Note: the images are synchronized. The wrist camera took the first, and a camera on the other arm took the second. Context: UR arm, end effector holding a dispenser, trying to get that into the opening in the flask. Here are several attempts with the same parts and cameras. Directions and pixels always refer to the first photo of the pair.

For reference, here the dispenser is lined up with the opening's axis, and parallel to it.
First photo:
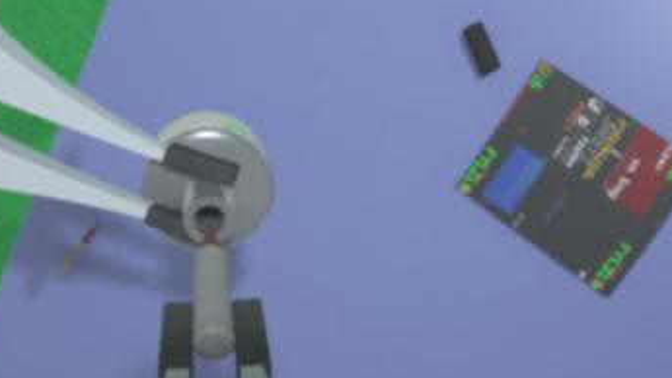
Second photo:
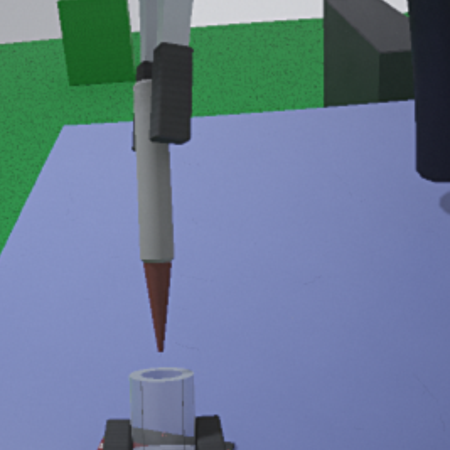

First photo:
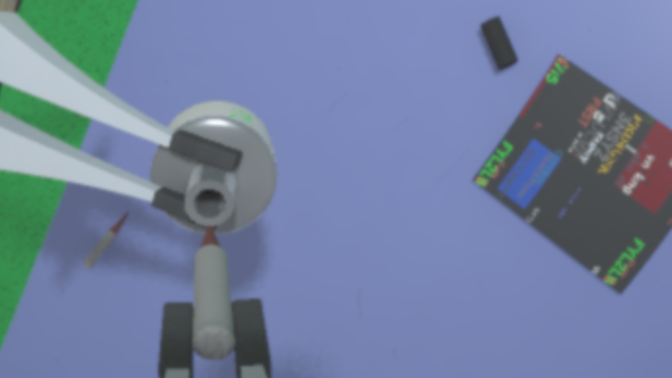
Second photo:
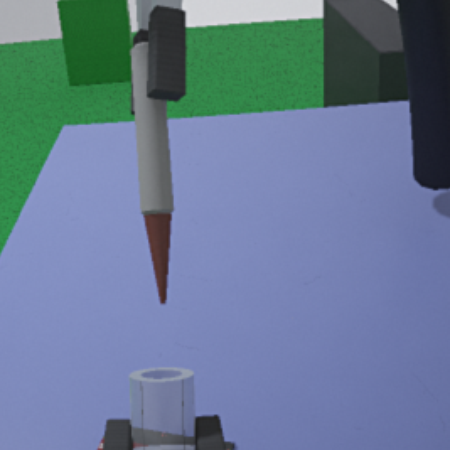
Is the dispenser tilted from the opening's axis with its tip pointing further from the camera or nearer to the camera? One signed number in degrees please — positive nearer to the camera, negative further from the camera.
-1

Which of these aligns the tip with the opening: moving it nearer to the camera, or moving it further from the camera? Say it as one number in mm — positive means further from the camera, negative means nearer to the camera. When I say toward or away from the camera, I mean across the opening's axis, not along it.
-1

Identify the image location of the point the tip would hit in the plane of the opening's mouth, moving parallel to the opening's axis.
(212, 207)

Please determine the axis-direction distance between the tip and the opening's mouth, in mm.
20 mm

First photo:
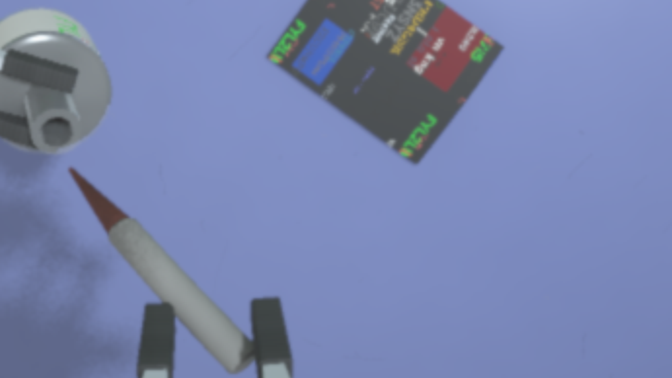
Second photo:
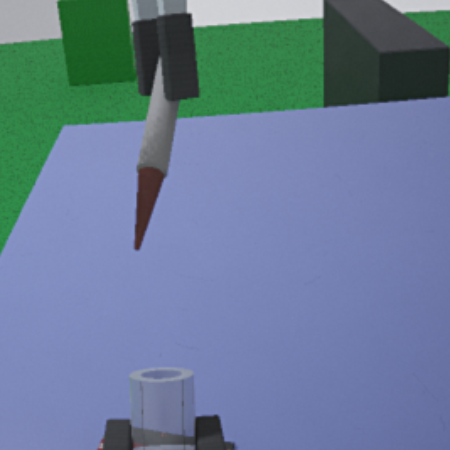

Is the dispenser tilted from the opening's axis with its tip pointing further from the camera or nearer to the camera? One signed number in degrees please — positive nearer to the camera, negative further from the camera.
+24

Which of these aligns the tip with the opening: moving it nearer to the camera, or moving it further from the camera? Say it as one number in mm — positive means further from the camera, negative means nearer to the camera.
+6

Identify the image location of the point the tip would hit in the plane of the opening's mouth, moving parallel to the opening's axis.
(55, 117)

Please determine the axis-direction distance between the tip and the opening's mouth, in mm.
35 mm

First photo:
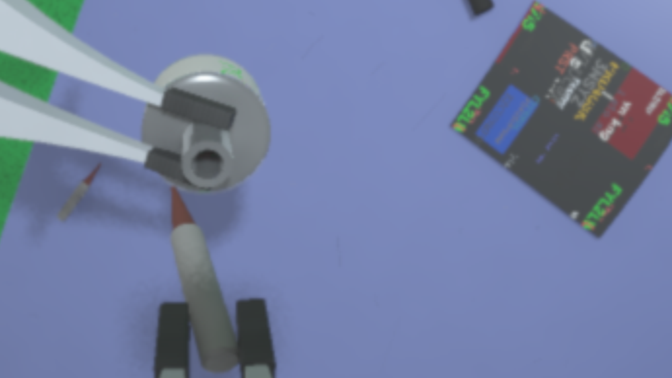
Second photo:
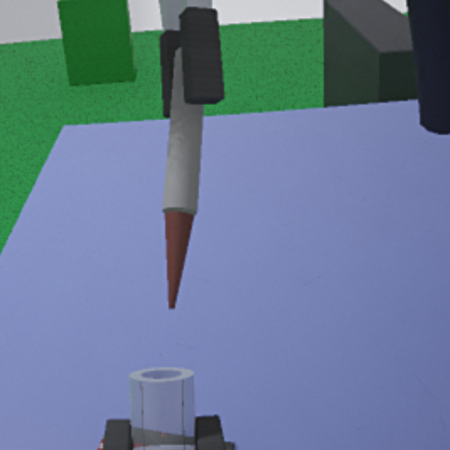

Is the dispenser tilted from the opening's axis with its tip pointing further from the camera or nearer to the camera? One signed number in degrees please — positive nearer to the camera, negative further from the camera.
+10

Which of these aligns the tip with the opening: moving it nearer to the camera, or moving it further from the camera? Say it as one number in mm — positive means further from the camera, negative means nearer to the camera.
0

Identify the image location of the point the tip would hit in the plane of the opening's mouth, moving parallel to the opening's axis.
(175, 165)

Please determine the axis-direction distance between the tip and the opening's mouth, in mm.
20 mm
